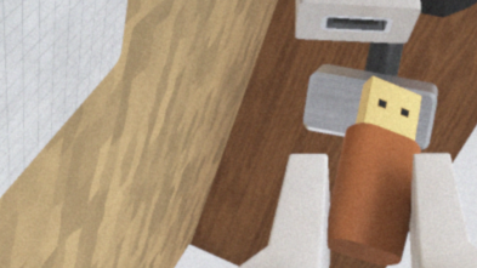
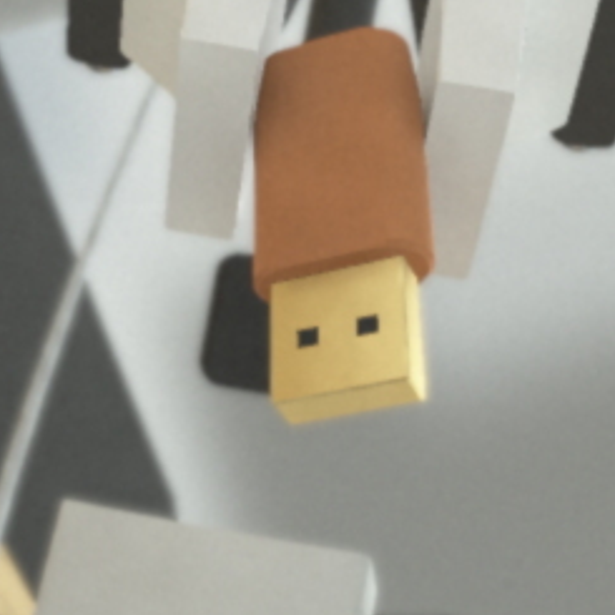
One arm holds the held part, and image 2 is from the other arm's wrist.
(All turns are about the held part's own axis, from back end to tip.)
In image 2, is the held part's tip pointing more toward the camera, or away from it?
Toward
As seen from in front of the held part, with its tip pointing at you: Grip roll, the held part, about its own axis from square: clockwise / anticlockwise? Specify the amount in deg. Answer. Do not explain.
26° anticlockwise
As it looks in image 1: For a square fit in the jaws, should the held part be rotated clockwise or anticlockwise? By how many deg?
26° anticlockwise
